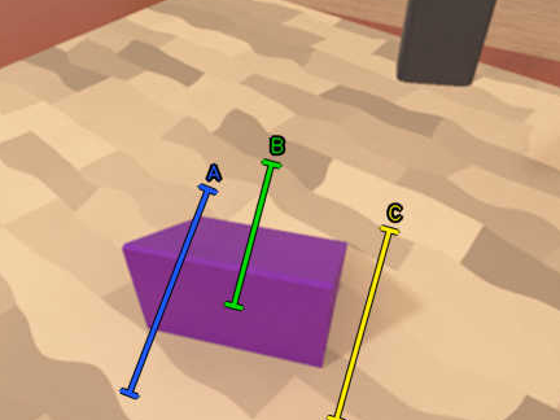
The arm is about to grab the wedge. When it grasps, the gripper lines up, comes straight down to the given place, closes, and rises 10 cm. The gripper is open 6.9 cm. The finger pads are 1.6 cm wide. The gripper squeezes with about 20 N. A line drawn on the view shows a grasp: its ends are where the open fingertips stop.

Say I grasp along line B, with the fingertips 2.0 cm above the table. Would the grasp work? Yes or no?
No
